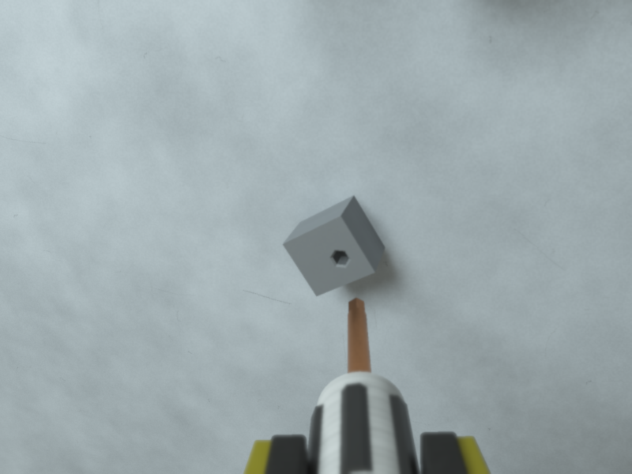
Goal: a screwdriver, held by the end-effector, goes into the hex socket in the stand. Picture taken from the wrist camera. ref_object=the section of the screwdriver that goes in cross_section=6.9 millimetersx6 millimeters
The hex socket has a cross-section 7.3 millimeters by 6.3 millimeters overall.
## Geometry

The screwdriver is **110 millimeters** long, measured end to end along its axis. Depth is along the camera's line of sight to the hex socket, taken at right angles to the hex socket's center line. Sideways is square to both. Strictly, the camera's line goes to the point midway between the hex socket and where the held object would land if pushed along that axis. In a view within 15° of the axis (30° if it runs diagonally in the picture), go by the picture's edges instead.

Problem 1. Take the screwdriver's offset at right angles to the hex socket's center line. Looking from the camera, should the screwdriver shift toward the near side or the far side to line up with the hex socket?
Near side
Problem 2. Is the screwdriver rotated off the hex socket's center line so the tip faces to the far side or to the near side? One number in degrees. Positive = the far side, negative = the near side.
14
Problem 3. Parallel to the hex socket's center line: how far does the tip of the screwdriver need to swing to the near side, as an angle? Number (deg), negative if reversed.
14
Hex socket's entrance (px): (340, 258)
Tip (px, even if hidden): (356, 305)
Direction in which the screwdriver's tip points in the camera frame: [0.06, -0.27, 0.96]
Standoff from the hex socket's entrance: 20 mm
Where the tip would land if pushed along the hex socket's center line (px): (367, 279)
